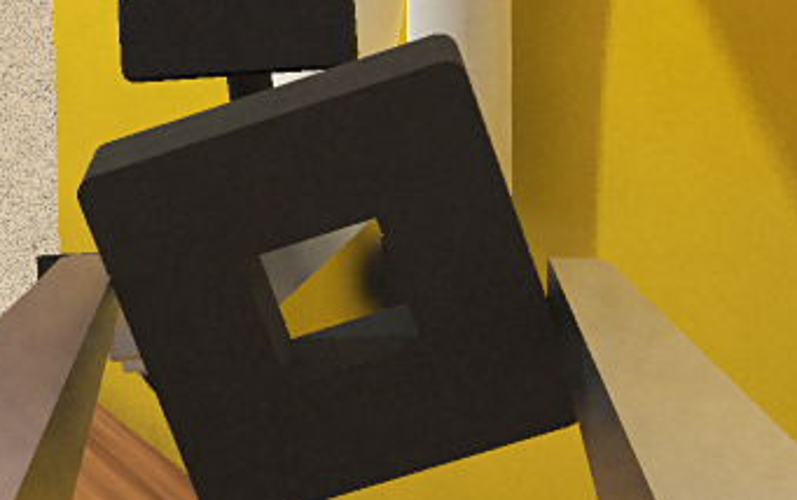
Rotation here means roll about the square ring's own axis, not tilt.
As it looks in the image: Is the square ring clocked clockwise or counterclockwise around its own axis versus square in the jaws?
Counterclockwise
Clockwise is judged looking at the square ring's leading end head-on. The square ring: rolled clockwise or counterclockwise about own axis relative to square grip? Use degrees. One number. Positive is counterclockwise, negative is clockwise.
-19.3
